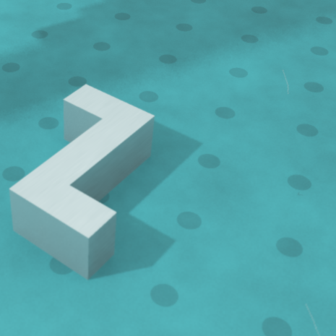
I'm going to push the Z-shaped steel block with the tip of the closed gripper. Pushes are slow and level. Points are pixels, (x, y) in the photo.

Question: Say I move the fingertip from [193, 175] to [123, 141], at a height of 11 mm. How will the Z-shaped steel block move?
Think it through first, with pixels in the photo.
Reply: In the photo, it goes mostly left.
The center of mass is at [86, 170]. Projected to the push's height, it's at [86, 175].
The push's line passes above the center of mass.
Pushing left, above the center of mass, turns it counterclockwise.
Answer: It slides, and turns counterclockwise by about 25° (seen from above).
